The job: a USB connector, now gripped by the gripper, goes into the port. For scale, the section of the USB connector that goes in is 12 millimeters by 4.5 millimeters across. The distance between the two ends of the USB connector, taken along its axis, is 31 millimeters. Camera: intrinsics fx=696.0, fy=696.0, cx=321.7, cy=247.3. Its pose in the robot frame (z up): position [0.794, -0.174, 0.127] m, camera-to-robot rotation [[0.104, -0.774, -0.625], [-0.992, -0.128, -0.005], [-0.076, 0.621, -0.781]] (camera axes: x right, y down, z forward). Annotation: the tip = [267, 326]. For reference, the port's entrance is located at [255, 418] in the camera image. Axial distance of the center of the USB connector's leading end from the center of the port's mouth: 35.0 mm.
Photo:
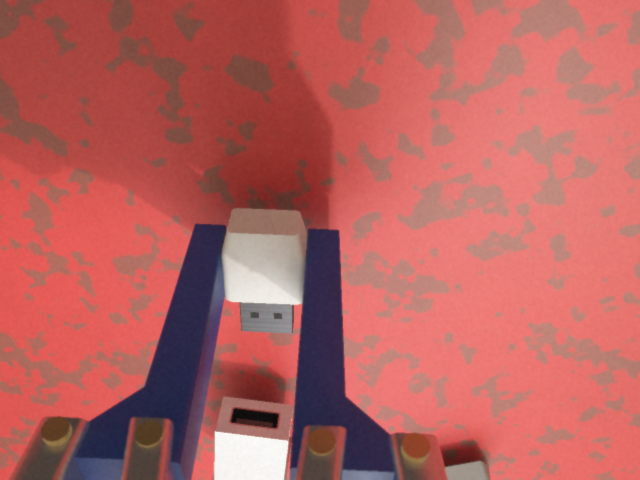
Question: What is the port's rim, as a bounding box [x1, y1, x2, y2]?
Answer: [230, 407, 279, 428]
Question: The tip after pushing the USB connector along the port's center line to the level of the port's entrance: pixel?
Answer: [260, 418]
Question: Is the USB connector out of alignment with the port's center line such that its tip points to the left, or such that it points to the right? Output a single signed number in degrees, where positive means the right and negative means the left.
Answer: 4
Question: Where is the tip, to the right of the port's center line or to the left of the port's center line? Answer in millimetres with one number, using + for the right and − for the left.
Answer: 1.5
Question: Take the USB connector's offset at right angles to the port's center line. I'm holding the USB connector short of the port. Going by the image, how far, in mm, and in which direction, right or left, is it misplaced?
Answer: 1.5 mm, right
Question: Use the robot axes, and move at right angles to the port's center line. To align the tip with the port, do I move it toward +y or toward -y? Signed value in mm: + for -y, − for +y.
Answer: -1.5
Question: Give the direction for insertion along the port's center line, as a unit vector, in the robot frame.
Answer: [-1.00, 0.00, 0.00]
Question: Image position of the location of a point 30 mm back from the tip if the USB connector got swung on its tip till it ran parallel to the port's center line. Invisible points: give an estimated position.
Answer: [275, 224]
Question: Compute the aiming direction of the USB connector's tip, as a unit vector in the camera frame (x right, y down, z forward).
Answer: [-0.03, 0.78, 0.63]
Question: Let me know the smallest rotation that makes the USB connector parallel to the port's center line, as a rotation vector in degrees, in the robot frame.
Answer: [0, 0, -4]
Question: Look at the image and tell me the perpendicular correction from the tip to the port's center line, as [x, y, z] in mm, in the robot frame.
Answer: [0.0, 1.5, 0.0]
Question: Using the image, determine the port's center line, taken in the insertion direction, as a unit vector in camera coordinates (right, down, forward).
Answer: [-0.10, 0.77, 0.63]
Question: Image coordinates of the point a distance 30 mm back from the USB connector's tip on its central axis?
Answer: [264, 223]
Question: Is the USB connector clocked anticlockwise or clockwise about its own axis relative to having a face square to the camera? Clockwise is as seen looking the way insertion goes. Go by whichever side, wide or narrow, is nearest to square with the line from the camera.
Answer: clockwise
